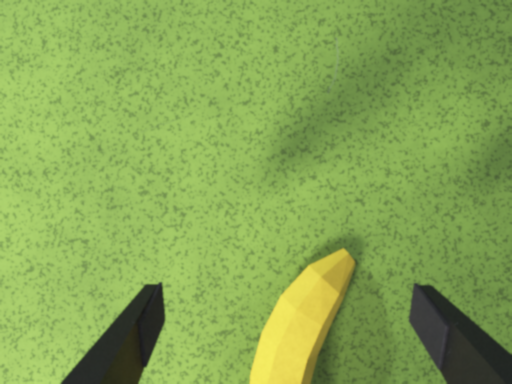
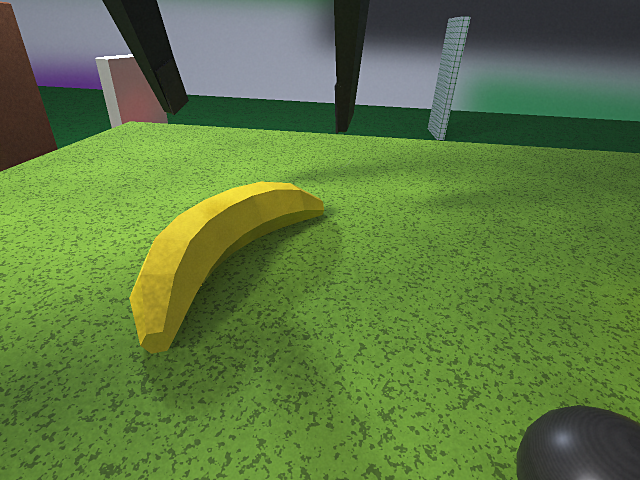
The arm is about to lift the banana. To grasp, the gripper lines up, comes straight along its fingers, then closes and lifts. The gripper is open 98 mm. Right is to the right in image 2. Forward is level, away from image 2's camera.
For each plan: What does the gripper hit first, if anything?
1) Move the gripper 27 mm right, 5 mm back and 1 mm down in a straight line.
Nothing
